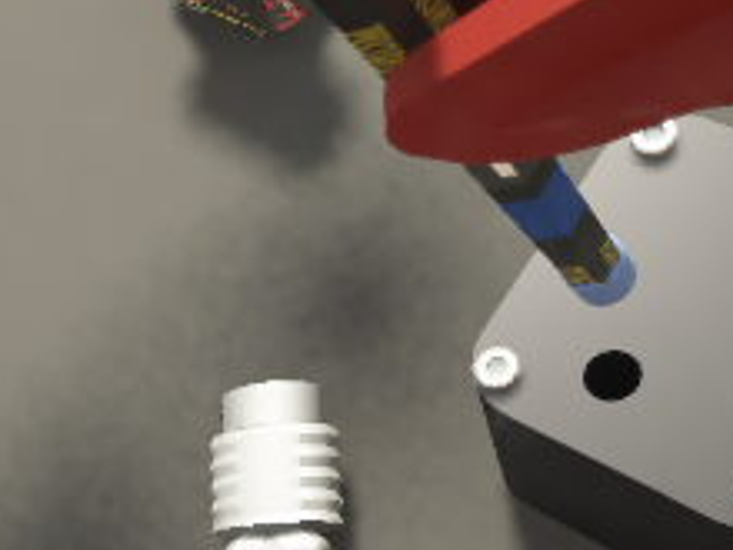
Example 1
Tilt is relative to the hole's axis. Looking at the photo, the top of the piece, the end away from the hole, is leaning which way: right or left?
left

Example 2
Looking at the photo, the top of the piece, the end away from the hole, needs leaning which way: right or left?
right

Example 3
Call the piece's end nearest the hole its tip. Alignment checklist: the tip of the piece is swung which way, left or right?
right

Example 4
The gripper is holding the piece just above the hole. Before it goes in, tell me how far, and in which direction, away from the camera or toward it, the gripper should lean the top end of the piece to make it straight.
7.9 degrees, away from the camera

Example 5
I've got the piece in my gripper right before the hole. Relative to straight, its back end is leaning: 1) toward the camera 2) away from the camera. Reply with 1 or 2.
1

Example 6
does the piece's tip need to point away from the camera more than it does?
no

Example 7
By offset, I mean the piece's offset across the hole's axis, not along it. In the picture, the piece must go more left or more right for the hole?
More right

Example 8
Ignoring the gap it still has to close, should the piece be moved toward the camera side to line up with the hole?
Yes

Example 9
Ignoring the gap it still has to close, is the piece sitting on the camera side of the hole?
No

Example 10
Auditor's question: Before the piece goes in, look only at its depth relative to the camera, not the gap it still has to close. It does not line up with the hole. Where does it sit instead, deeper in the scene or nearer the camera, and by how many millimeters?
Deeper in the scene, 5 mm
